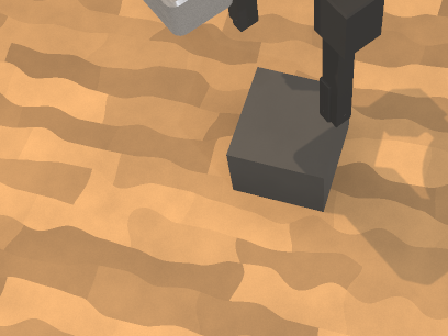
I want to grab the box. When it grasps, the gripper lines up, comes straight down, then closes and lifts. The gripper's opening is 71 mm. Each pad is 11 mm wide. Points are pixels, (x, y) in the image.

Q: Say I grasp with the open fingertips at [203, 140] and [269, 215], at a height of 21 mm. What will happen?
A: It slips out as the fingers close.
